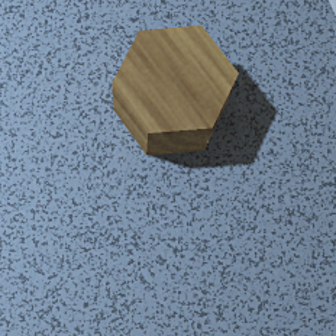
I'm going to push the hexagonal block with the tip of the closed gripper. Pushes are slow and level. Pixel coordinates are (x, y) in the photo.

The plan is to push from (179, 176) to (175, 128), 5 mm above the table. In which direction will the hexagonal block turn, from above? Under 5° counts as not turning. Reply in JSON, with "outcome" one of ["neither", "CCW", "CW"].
{"outcome": "neither"}
